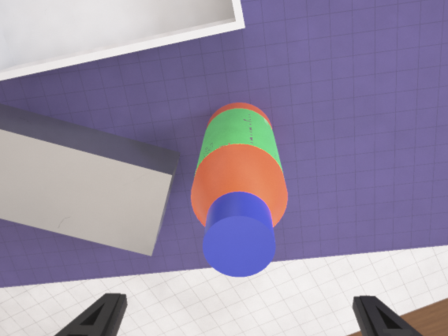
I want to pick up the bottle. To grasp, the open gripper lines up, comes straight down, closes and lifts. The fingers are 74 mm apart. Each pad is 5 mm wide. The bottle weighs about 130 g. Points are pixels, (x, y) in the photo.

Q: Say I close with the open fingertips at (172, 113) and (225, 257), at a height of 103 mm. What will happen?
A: A finger catches its edge, and pushes it aside.
